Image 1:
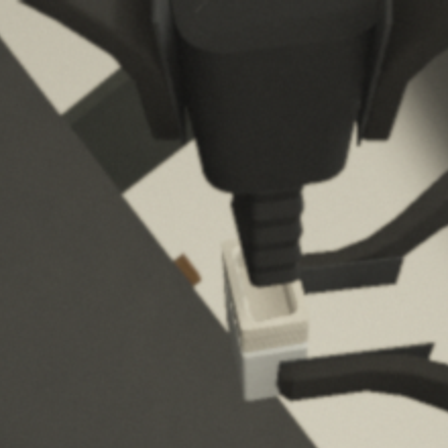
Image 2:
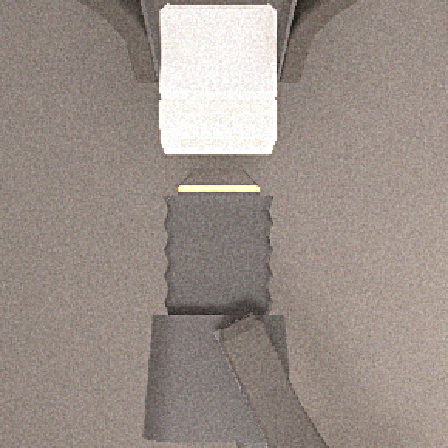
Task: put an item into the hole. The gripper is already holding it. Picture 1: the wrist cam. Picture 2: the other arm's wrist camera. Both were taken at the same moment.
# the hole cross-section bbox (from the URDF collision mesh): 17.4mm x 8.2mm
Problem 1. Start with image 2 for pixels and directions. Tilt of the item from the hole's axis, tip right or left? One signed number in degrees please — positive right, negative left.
0.0
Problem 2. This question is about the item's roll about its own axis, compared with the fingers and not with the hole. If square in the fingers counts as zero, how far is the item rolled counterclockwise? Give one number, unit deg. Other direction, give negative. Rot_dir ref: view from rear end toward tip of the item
11.9
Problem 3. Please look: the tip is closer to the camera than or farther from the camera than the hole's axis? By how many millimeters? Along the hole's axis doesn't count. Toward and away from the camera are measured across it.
0.0 mm
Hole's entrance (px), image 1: [264, 279]
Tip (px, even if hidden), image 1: [264, 261]
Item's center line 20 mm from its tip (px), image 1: [264, 174]
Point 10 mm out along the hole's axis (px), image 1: [264, 240]
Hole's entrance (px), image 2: [218, 145]
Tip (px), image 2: [218, 170]
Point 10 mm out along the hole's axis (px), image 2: [218, 196]
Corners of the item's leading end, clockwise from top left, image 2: [194, 168], [242, 168], [242, 173], [195, 173]
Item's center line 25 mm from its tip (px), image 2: [218, 296]
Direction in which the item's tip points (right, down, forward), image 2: [0.00, -1.00, -0.07]
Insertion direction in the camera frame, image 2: [0.00, -1.00, -0.07]
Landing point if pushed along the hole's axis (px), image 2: [218, 145]
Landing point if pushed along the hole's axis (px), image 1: [264, 279]
